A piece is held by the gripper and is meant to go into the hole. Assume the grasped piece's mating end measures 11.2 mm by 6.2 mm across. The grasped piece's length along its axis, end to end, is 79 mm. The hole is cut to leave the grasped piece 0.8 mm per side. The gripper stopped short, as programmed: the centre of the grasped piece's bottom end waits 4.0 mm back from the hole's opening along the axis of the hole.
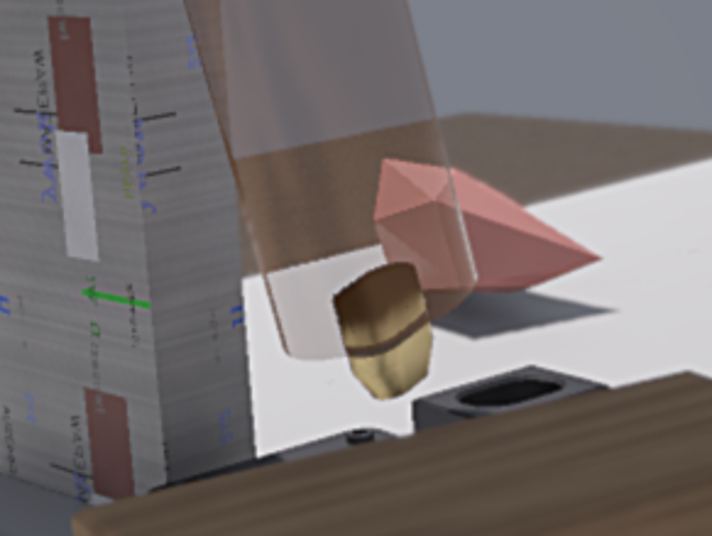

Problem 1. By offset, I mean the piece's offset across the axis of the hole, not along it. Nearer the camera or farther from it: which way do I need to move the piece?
Farther from it.

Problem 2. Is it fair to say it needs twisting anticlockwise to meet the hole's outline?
No

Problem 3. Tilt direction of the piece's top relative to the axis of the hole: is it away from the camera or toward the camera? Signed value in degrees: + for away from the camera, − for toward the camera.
-5.7

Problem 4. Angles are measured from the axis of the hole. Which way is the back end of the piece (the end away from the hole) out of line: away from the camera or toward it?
Toward it

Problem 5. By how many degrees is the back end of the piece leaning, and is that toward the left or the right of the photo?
10.3°, toward the left.

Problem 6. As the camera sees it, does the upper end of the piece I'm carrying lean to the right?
No
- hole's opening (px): (511, 390)
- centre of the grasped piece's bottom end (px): (401, 384)
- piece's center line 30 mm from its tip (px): (329, 117)
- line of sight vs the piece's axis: 68.9 degrees
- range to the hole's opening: 21.0 cm
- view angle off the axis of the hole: 73.5 degrees
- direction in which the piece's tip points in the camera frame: [0.25, 0.93, 0.27]
